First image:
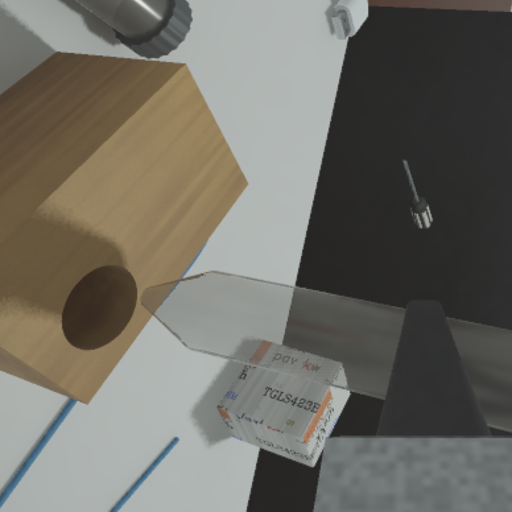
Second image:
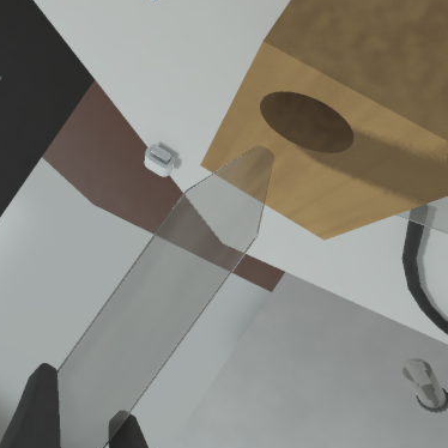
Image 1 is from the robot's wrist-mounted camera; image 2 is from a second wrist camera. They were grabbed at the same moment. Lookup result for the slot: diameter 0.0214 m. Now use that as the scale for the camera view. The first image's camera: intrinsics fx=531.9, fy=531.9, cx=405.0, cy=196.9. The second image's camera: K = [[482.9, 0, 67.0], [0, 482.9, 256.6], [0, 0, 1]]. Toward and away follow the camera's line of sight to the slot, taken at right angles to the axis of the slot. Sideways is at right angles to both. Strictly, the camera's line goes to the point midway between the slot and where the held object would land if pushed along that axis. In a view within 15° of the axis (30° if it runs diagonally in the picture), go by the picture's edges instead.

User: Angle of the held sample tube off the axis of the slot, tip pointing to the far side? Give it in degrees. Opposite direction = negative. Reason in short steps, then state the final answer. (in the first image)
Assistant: If it were straight, the held sample tube would be seen about 48° from end-on
It's seen about 51° from end-on
Its back end leans 51 - 48 = 3° to the far side, so its tip points to the near side
Answer: -3

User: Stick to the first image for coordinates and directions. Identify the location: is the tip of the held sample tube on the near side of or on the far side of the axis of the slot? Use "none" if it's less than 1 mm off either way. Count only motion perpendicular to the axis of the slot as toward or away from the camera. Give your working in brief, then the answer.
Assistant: The first image: tip at [147, 296], slot at [102, 307]
The second image: tip at [265, 151], slot at [304, 123]
Let g be the gap along the axis, d the offset away from the first image's camera, and s the offset downward in the first image
s ≈ -5.6 mm
In the first image it looks 8.7 mm out along the axis: 0.7 g + 0.71 d + 0.02 s = 8.7
In the second image it looks -3.9 mm across the axis (right is positive): -0.97 d - 0.26 s = -3.9
Solving: g = 7.0 mm, d = 5.5 mm
Answer: far side

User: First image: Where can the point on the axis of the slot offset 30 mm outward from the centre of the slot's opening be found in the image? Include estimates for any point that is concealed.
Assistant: [198, 336]

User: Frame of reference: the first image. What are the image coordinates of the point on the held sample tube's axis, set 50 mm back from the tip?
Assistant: [323, 336]

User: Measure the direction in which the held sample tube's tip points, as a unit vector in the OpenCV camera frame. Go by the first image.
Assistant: [-0.95, -0.14, 0.28]

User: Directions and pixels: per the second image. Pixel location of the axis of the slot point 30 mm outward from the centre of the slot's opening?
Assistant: [229, 235]

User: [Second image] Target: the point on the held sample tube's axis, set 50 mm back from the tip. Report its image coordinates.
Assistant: [141, 323]

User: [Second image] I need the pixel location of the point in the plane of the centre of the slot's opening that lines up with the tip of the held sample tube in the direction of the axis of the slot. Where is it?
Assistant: [281, 128]

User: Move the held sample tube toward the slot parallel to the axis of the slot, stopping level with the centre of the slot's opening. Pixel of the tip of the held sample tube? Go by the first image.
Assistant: [127, 290]

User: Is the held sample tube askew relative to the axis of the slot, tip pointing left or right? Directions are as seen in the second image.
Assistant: right
